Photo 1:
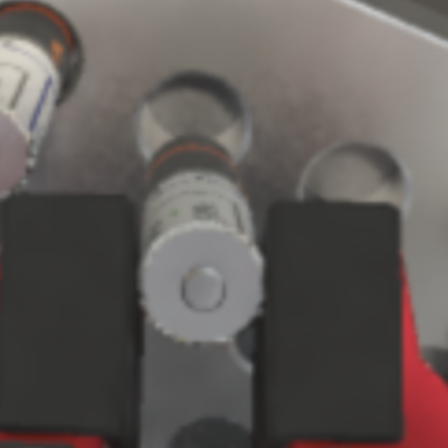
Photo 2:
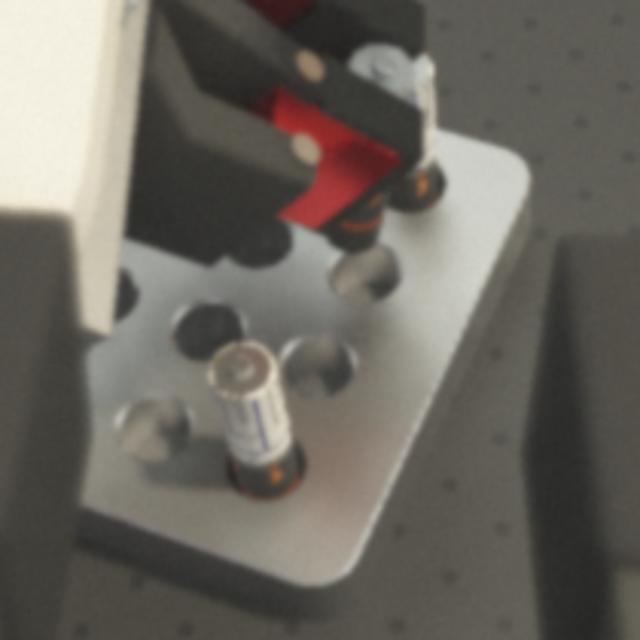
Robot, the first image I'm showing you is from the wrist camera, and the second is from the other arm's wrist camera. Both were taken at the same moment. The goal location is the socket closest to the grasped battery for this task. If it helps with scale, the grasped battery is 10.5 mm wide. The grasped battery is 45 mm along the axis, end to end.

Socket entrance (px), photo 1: [193, 127]
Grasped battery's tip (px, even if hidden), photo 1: [191, 179]
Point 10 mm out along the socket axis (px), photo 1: [192, 156]
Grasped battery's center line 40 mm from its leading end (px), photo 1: [201, 273]
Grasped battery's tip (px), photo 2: [351, 230]
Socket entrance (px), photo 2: [365, 272]
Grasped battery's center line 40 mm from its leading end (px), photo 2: [379, 86]
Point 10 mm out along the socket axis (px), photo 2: [361, 240]
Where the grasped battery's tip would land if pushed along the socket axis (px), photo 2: [356, 272]
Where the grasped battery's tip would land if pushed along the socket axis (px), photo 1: [193, 139]
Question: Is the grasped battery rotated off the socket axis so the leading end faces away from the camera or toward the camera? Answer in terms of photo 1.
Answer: Away
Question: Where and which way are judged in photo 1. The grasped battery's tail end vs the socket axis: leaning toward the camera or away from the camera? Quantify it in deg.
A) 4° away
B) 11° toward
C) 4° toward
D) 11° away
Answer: B
